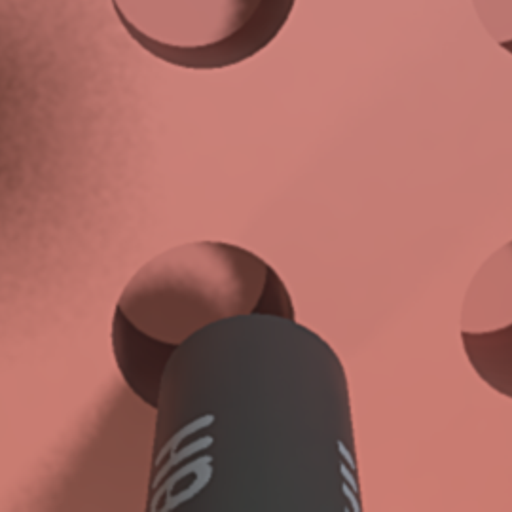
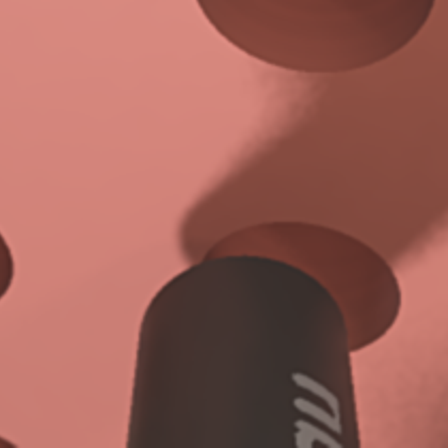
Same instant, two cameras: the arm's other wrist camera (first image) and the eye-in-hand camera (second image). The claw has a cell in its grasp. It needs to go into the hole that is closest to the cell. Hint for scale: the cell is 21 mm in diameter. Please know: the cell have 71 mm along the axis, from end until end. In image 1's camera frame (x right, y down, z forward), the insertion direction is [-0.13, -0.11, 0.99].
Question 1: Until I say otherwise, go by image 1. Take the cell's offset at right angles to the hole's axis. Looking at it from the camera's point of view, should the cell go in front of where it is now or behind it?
front

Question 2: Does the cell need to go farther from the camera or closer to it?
Closer to the camera, by 5 mm.

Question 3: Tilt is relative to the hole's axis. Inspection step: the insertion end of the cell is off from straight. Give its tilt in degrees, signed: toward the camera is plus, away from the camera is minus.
12°

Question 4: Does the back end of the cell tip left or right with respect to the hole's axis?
Left
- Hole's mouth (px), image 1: [204, 331]
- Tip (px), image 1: [254, 392]
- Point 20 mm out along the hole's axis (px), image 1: [221, 399]
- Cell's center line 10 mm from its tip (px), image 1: [254, 452]
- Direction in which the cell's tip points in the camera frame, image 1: [0.00, -0.36, 0.93]
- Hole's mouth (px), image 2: [298, 292]
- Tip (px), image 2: [243, 341]
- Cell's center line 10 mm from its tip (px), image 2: [243, 410]
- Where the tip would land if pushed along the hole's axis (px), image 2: [255, 265]
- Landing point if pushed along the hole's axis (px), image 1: [243, 359]
